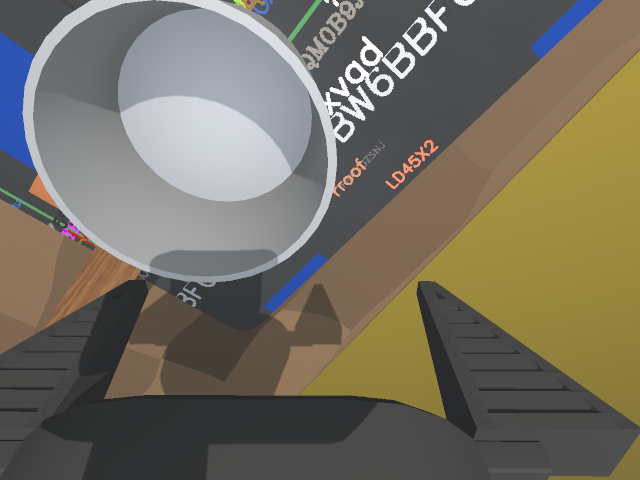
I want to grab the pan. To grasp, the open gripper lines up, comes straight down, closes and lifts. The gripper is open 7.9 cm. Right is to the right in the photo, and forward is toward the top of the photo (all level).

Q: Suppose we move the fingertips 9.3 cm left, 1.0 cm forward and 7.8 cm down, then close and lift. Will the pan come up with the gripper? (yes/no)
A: yes

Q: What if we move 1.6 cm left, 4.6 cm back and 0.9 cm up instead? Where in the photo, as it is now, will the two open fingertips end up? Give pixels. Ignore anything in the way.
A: (120, 410) and (357, 411)
